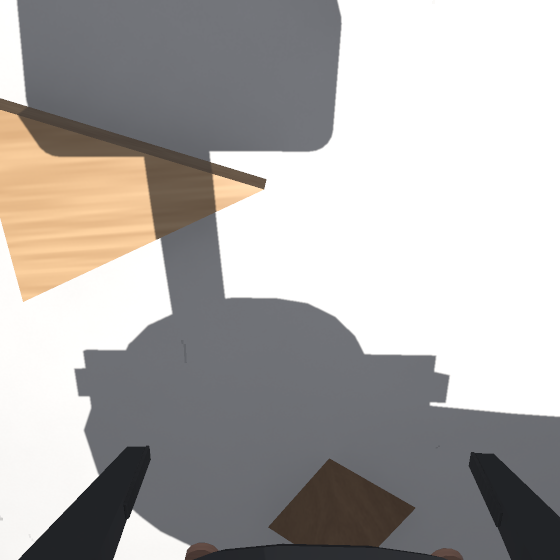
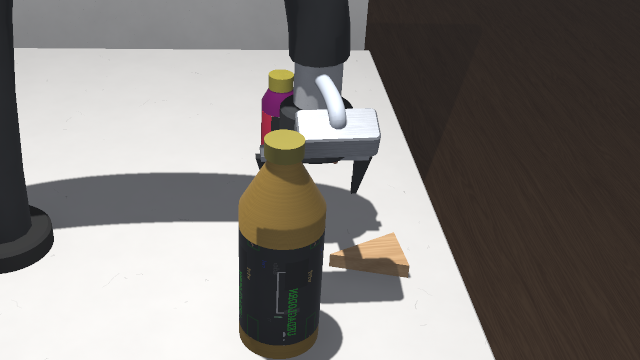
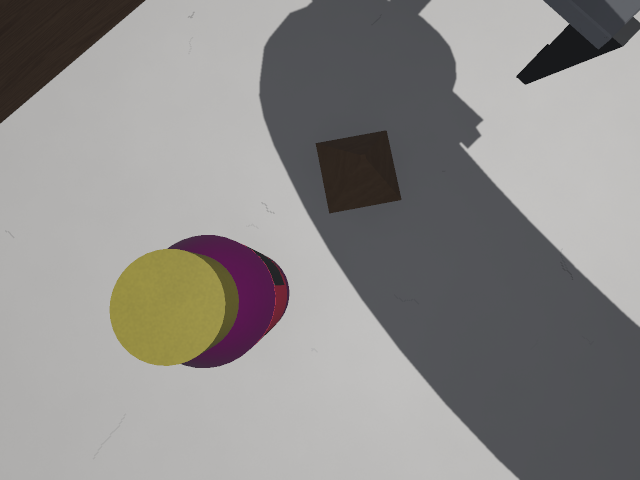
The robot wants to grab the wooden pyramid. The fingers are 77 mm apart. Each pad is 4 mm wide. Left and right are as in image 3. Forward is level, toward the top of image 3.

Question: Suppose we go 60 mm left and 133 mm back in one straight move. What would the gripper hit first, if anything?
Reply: The bottle
